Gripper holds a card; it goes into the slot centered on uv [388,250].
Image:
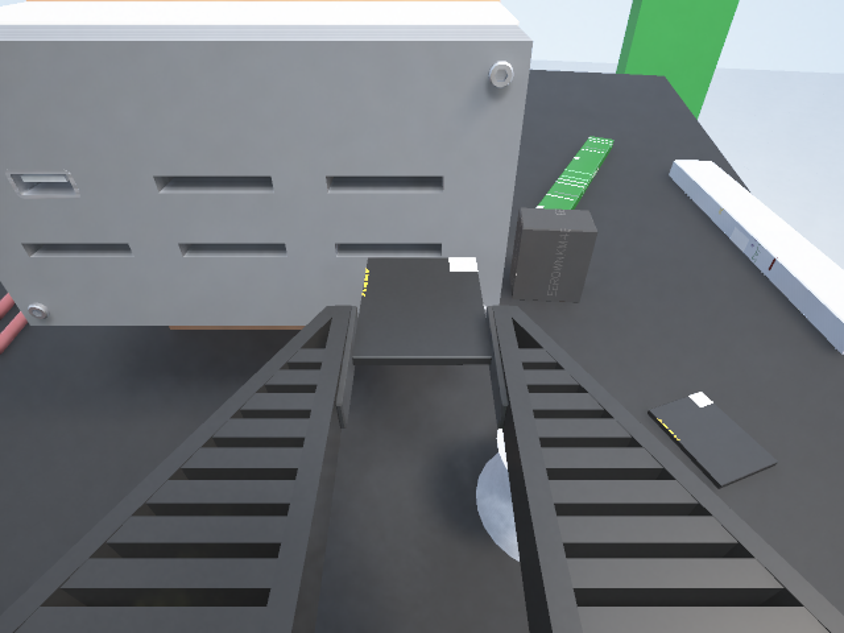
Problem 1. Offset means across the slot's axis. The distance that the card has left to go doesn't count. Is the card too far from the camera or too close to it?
Too close to the camera, by 3.4 mm.

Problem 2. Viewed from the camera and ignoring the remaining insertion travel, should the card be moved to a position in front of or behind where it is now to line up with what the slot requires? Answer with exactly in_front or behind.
behind

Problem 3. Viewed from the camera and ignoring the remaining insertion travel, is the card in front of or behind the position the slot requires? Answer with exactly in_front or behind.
in_front

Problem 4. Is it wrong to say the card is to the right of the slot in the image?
No
